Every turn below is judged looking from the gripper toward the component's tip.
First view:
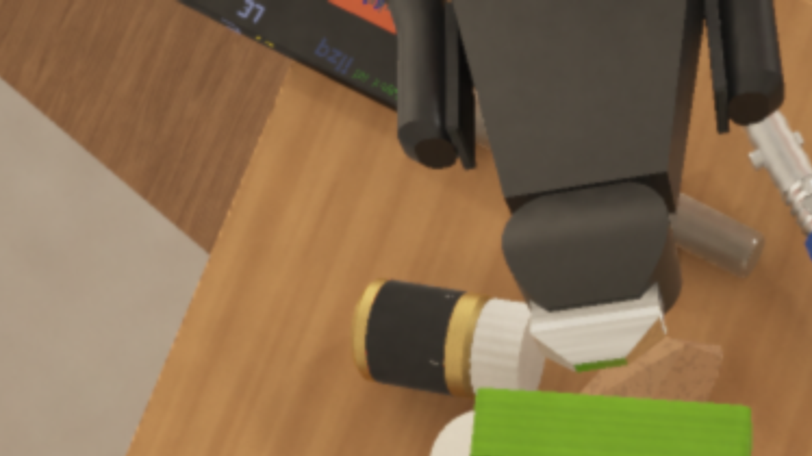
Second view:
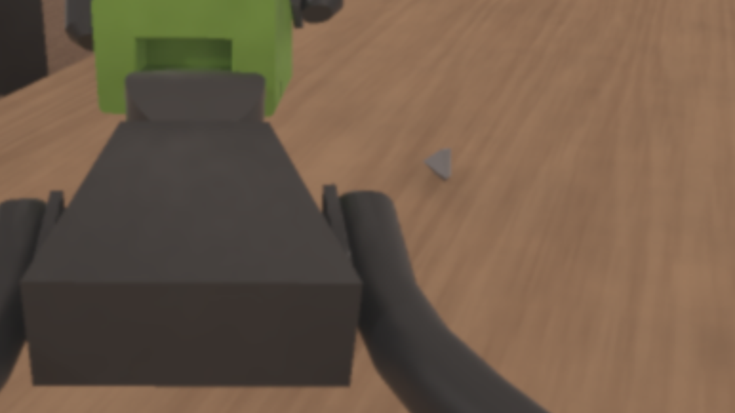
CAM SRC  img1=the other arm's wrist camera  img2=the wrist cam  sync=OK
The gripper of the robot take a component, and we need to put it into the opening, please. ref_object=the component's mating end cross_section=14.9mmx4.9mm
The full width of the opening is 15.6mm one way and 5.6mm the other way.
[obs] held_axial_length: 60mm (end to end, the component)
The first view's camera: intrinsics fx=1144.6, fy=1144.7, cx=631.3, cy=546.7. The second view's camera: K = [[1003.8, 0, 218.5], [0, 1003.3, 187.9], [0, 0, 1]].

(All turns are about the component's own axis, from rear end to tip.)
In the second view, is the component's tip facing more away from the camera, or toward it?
away
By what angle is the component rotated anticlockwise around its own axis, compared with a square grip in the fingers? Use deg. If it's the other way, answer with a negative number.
-2
